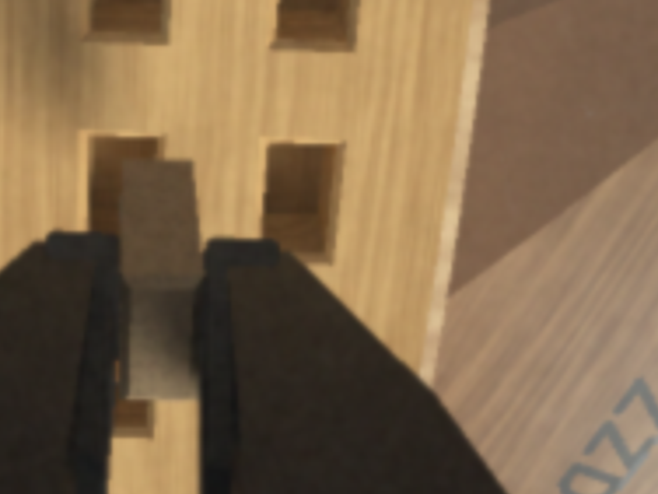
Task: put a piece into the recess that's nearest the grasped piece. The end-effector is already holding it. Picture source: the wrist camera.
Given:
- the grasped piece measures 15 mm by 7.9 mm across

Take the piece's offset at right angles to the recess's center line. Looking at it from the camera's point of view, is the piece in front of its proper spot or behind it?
front
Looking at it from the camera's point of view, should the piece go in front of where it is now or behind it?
behind
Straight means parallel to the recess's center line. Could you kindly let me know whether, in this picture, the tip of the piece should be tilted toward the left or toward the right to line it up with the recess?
The tip should be tilted toward the right.
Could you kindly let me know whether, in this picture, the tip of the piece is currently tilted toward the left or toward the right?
The tip is tilted toward the left.
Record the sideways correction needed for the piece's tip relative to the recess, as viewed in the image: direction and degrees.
Right, 2°
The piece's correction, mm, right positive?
-4.3 mm
